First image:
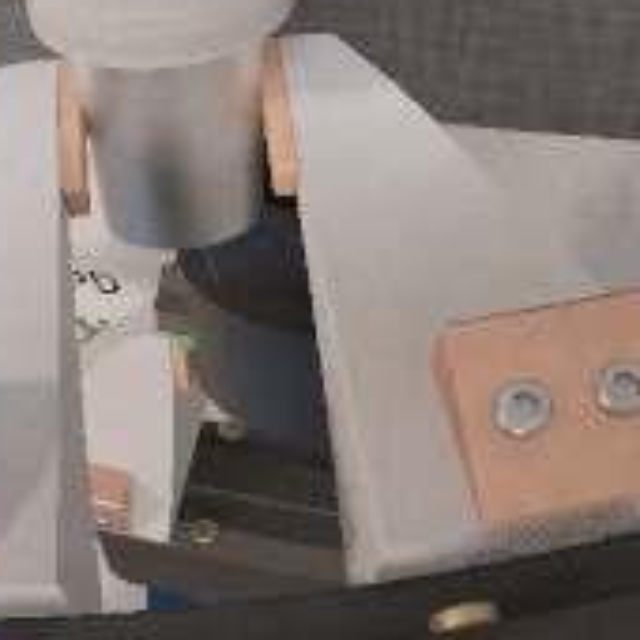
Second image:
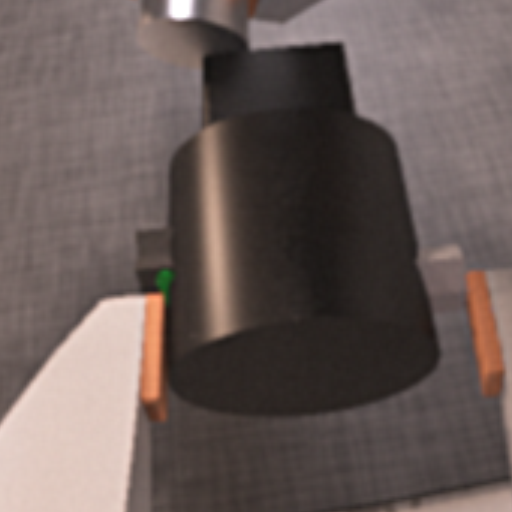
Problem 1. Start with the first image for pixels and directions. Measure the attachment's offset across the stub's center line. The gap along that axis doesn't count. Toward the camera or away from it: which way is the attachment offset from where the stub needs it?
Away
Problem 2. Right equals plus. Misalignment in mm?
14.5 mm
